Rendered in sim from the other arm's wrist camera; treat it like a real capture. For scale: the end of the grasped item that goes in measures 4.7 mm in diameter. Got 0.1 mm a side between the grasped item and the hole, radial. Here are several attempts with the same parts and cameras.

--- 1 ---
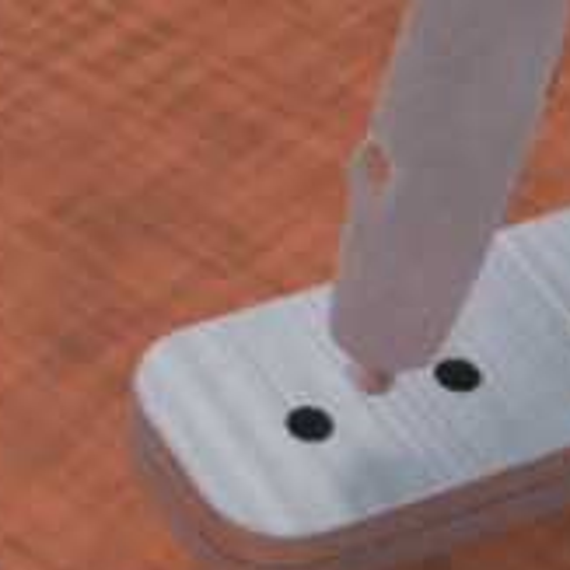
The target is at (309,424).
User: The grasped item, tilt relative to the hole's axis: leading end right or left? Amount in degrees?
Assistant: Left, 4 degrees

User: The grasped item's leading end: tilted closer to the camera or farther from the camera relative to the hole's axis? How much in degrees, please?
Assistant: Closer, 5 degrees

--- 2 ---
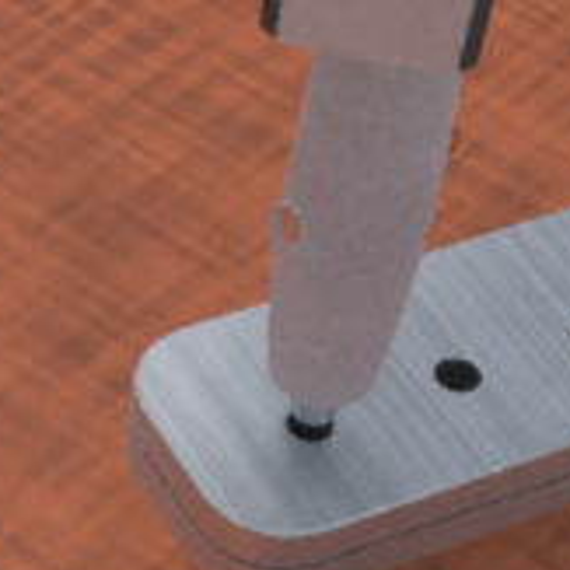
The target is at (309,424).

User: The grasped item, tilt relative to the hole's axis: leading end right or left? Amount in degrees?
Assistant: 0 degrees

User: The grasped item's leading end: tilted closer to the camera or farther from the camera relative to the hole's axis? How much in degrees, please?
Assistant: 0 degrees

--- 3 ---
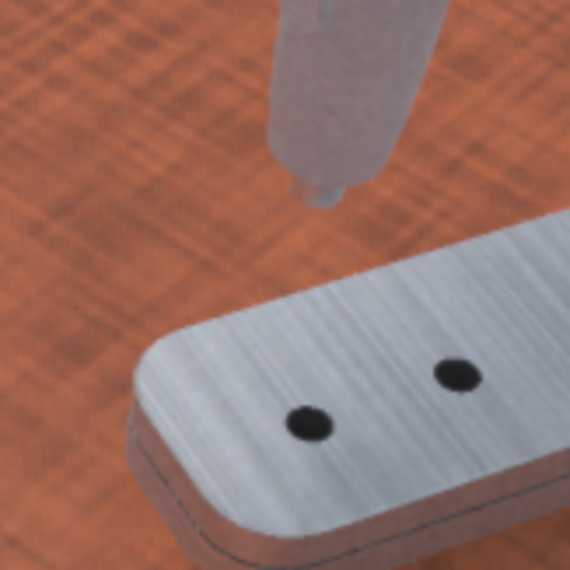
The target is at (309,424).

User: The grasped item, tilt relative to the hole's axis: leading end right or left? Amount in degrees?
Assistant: Left, 2 degrees

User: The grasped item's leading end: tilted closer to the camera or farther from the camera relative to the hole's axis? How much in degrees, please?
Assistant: Farther, 3 degrees

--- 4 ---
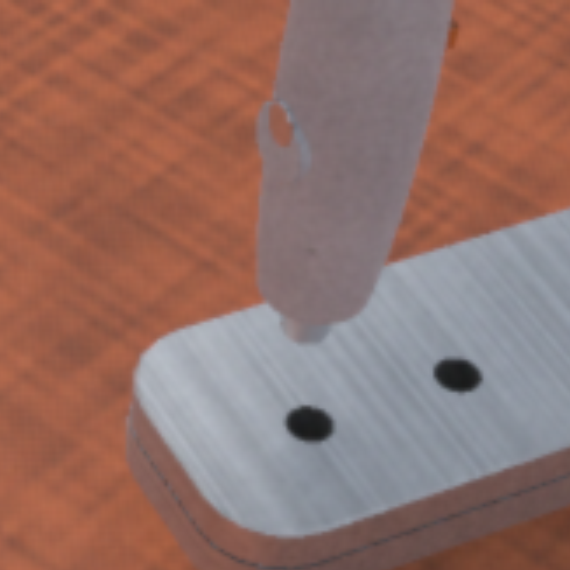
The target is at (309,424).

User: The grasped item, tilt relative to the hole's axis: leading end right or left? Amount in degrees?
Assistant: 0 degrees

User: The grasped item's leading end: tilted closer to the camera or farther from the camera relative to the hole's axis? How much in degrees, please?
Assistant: 0 degrees

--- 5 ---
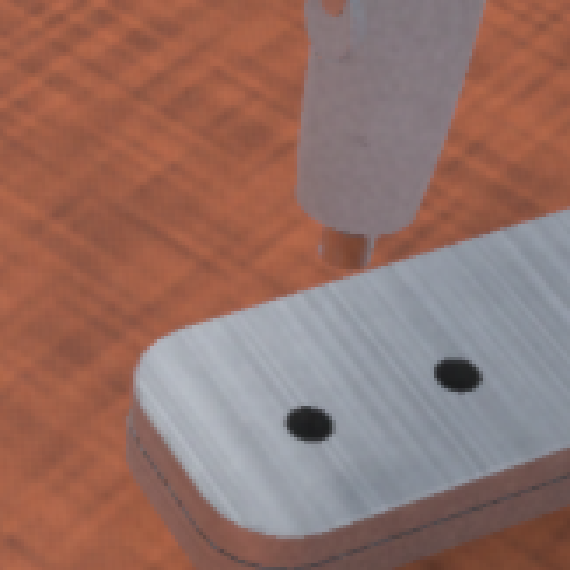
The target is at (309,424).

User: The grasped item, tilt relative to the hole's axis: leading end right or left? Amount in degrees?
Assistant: 0 degrees

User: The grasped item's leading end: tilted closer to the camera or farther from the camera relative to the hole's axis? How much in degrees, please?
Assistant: Closer, 10 degrees

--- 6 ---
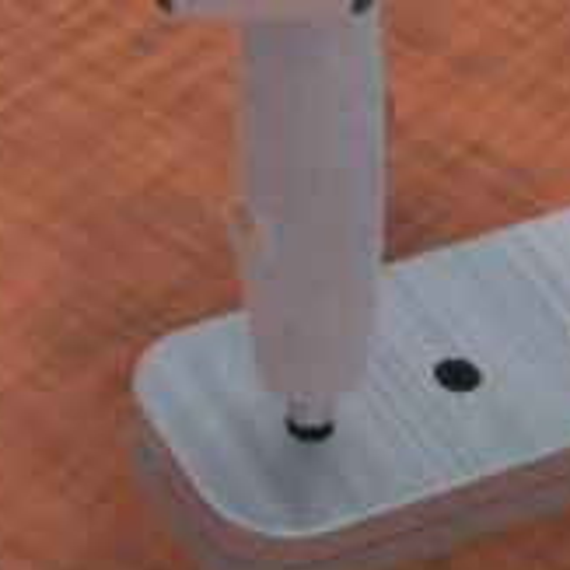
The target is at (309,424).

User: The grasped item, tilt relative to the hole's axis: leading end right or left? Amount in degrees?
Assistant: Right, 10 degrees

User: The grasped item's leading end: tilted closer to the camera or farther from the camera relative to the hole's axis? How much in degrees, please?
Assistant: Closer, 4 degrees

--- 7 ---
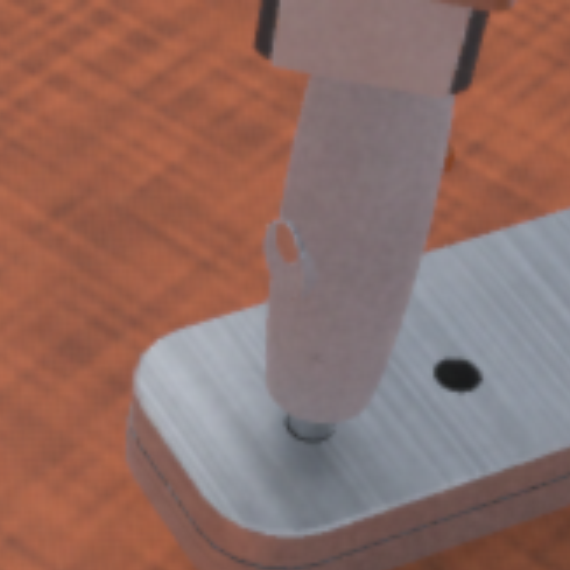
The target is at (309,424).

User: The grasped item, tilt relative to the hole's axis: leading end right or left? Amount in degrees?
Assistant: 0 degrees

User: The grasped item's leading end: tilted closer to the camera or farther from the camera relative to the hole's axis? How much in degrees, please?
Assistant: 0 degrees
